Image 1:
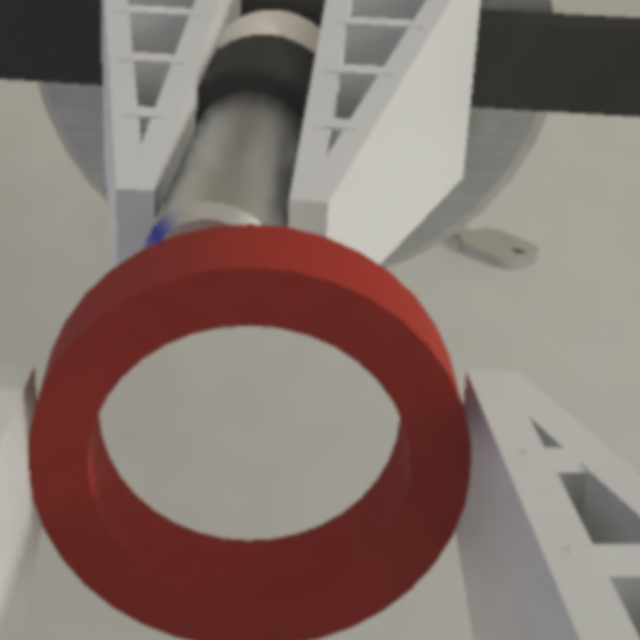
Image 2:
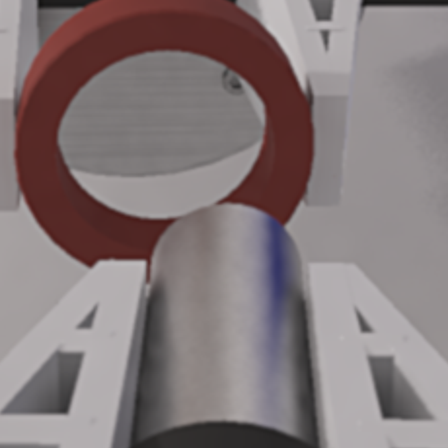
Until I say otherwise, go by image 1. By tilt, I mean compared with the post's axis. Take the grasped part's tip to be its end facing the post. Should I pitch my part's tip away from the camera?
No.
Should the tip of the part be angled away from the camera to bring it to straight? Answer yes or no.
no
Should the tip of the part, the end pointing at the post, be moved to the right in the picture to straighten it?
Yes
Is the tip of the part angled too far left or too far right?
Too far left
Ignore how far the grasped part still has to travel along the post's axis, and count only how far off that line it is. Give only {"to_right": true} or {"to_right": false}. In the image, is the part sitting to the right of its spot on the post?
{"to_right": true}
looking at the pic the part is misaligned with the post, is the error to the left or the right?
to the right
